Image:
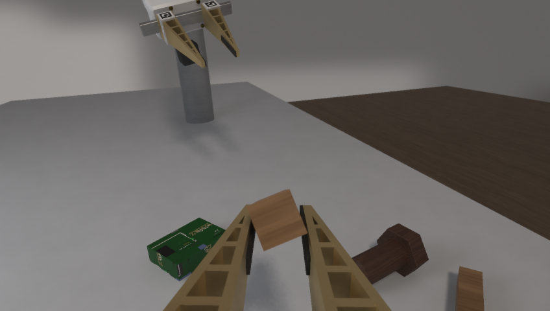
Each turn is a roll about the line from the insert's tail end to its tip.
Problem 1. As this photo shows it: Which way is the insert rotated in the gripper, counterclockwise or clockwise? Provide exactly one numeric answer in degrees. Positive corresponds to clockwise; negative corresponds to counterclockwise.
-23
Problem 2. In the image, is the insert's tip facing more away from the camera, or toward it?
Away
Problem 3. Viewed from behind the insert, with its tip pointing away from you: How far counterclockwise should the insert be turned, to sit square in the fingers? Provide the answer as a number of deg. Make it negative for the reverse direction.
-23
